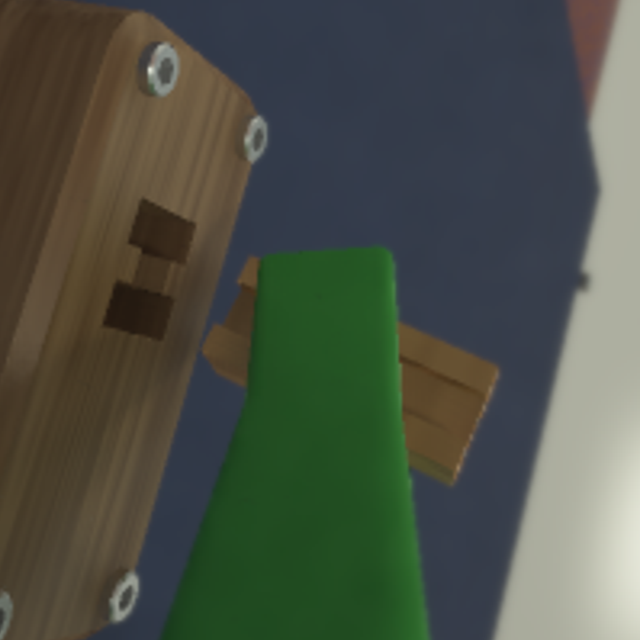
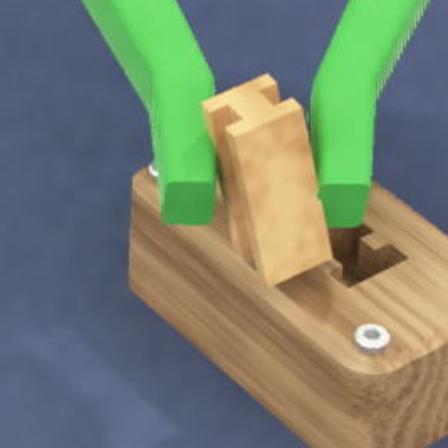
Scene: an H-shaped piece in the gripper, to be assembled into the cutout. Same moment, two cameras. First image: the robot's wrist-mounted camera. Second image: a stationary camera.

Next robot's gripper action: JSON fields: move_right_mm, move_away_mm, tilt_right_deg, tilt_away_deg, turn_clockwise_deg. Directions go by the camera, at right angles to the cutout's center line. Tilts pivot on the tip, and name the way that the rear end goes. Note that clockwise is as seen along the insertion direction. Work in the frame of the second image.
{"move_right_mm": 10.8, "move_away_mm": 7.9, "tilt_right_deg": 14, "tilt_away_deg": 0, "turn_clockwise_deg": -12}
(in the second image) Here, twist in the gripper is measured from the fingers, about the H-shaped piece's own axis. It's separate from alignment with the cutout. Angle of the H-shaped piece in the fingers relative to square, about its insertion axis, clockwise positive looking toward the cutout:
-24°
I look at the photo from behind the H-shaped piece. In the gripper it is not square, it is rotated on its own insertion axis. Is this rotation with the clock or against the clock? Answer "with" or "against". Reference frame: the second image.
against
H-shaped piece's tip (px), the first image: (233, 316)
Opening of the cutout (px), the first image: (152, 272)
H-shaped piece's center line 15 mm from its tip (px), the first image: (352, 371)
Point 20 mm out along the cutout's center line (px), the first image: (326, 316)
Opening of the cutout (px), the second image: (351, 252)
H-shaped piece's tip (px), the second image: (283, 254)
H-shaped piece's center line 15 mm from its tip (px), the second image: (267, 180)
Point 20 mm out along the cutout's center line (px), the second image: (362, 154)
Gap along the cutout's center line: 4.4 mm
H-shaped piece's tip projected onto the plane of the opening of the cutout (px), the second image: (281, 275)
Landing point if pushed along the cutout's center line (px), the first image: (200, 307)
